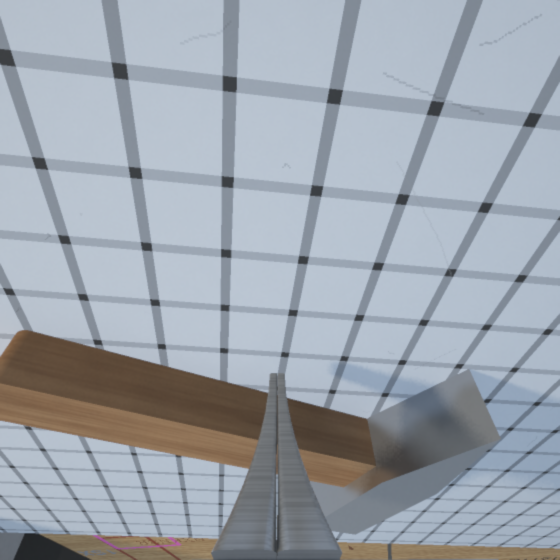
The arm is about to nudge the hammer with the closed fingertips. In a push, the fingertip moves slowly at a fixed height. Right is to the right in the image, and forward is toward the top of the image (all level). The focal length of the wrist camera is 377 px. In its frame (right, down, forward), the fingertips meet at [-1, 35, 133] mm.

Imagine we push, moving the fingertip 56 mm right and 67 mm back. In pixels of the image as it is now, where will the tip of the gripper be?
[396, 460]

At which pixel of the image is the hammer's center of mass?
[365, 465]

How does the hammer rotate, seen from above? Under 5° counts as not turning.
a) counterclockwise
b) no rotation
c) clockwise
c

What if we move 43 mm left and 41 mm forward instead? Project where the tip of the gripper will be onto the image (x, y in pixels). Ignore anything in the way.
[123, 294]

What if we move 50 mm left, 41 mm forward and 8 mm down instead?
[107, 276]

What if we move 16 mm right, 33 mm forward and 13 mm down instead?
[328, 285]

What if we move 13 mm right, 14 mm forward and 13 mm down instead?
[313, 324]

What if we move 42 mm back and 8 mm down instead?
[278, 418]

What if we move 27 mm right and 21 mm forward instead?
[360, 339]
